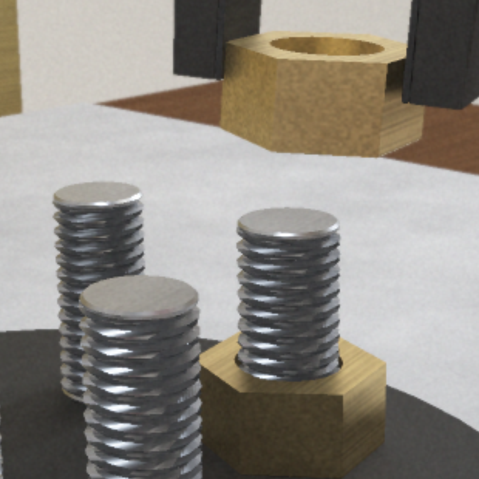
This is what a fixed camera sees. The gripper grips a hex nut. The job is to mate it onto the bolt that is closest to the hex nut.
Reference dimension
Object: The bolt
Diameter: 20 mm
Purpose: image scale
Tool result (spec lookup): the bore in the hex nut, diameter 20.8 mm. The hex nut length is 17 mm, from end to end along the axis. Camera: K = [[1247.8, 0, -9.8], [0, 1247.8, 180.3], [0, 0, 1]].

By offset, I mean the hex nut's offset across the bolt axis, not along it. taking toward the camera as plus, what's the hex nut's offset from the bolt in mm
-3.3 mm
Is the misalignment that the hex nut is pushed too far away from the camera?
Yes
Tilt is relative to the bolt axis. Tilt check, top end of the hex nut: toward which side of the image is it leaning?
Right
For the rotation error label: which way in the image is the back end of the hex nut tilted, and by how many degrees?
Right, 4°
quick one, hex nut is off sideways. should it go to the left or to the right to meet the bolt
to the left
